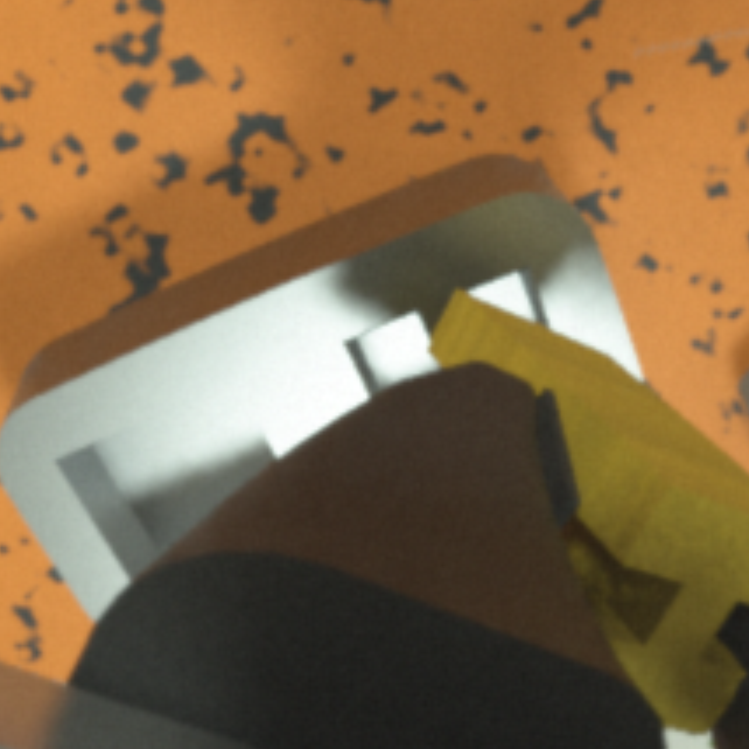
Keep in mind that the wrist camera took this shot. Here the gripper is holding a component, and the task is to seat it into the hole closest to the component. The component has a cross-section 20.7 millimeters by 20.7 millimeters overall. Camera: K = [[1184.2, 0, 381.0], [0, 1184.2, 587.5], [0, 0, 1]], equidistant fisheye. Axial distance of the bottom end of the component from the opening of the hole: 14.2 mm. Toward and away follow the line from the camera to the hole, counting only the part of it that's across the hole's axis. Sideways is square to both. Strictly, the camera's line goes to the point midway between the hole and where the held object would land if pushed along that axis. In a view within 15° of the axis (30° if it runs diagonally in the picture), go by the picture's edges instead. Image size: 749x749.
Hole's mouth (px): [469, 386]
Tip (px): [490, 406]
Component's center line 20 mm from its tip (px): [577, 499]
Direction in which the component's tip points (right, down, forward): [-0.34, -0.55, 0.76]
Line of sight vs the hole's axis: 26°
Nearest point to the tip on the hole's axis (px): [490, 441]
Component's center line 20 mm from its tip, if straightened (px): [527, 499]
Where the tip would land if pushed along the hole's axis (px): [469, 353]
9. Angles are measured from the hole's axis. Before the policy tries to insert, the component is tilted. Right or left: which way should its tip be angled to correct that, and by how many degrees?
Right, 13 degrees
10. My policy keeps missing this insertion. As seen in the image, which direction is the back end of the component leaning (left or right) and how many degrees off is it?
Right, 13 degrees
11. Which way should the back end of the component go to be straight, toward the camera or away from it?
Toward the camera, by 7°.
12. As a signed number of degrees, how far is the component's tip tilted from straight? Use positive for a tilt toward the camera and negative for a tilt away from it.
+7°
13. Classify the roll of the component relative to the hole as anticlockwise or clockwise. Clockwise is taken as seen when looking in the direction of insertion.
Anticlockwise
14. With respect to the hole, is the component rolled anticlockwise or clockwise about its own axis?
Anticlockwise
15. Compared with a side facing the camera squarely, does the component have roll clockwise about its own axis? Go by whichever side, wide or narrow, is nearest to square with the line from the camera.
No
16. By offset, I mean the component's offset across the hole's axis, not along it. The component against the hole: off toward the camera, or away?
toward the camera
